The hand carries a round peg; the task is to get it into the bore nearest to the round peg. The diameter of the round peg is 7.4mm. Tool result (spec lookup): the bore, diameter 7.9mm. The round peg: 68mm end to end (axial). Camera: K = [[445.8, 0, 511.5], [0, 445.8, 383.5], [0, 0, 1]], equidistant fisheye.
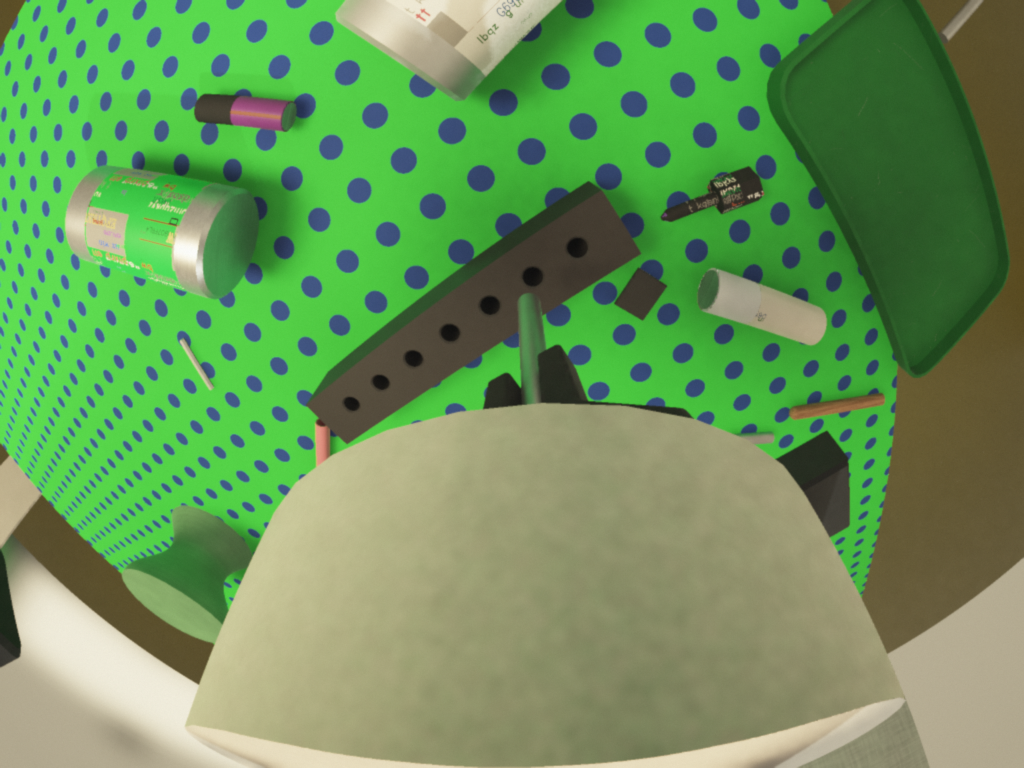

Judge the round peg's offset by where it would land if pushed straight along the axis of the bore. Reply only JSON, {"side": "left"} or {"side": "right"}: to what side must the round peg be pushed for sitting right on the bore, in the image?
{"side": "right"}

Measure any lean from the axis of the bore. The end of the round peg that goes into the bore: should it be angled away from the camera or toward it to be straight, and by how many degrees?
Away from the camera, 6°

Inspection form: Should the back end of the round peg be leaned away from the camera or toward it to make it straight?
The back end should be leaned 6° toward the camera.

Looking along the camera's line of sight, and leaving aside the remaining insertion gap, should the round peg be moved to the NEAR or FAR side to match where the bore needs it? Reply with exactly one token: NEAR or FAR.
FAR

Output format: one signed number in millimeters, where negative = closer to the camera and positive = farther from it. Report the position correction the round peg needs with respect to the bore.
0.8
